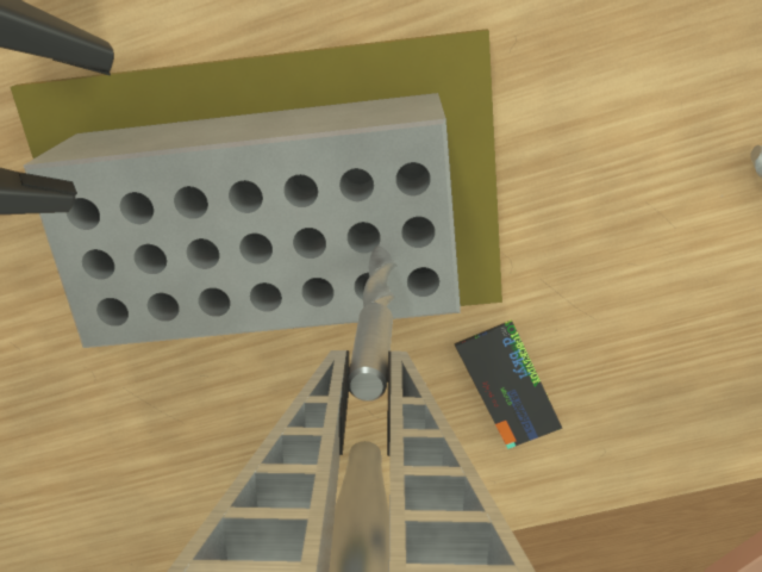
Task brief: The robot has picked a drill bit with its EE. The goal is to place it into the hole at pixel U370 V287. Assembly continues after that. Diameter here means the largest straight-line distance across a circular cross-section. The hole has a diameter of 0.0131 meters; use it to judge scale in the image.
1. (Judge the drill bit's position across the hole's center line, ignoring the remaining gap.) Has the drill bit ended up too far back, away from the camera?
No
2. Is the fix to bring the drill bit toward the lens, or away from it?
Away from the lens, 14 mm.
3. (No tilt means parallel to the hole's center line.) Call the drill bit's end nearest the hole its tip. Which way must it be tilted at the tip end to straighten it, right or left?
left
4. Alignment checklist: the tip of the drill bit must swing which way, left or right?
left
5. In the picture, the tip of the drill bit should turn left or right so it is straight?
left
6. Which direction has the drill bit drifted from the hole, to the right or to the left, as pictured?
It has drifted to the right.
